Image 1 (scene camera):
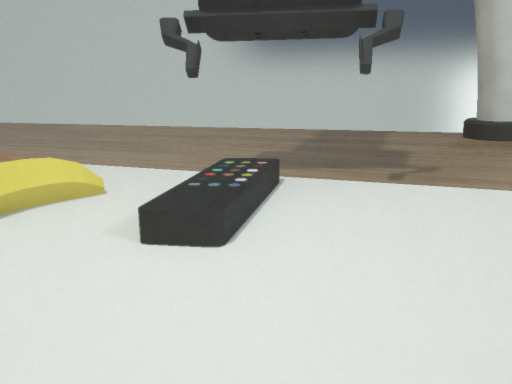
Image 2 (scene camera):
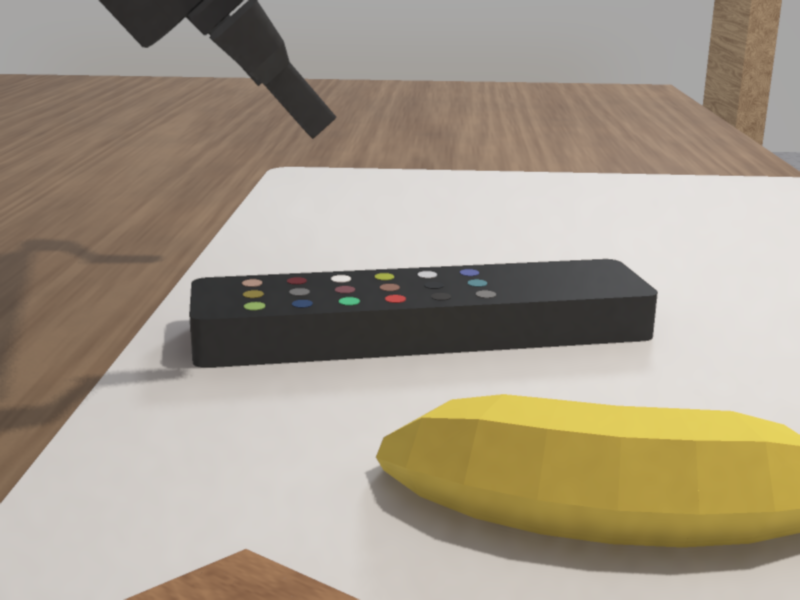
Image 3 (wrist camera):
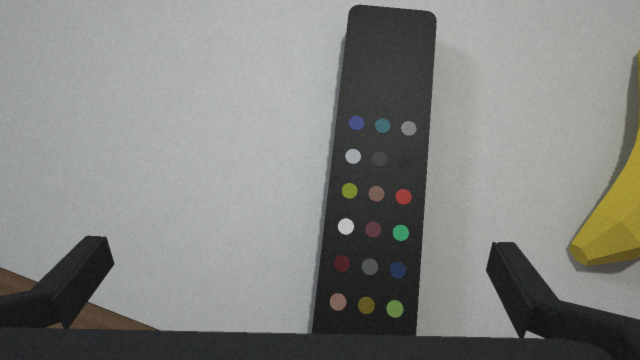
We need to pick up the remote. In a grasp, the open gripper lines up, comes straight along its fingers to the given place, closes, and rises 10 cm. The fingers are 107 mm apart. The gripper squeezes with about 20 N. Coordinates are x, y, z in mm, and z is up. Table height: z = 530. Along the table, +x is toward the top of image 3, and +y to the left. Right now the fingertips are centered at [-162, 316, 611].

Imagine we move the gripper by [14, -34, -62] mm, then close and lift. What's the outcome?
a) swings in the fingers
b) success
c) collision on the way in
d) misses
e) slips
b

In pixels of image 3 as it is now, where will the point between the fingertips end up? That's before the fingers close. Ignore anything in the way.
[386, 225]

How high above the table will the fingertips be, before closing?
19 mm

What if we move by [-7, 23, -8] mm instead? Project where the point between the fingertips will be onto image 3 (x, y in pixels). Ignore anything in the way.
[221, 277]

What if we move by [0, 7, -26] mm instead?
[281, 255]

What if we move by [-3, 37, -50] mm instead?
[215, 265]

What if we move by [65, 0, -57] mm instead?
[308, 111]
